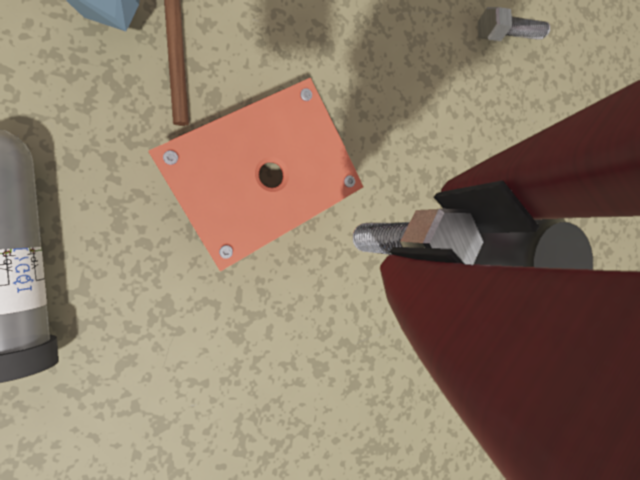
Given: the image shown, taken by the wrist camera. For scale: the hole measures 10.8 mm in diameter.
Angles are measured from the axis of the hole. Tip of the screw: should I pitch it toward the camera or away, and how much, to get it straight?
Away, 2°
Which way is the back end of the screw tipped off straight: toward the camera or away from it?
The back end is tipped away from the camera.
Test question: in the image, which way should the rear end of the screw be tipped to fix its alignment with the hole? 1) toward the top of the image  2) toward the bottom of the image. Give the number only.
1
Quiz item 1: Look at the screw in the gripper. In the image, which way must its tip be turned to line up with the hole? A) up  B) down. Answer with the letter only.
B
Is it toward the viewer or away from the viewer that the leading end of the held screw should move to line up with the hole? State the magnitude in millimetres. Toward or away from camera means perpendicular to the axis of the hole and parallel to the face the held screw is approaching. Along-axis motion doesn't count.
toward, 16.3 mm
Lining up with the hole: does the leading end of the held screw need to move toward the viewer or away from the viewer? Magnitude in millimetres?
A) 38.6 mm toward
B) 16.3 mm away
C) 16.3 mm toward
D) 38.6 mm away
C
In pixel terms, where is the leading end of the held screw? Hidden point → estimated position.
(364,237)
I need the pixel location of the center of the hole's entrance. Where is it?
(272,174)
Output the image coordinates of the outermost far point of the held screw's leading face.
(376,233)
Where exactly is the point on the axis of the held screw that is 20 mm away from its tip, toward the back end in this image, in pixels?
(399,239)
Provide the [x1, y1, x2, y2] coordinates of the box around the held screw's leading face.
[352, 223, 376, 251]
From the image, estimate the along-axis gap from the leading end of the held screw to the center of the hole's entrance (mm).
36.0 mm
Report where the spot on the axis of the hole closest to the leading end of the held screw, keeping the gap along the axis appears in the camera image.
(299,157)
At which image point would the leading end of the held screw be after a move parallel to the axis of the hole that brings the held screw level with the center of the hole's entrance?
(325,236)
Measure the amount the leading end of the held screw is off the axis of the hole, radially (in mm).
34.0 mm
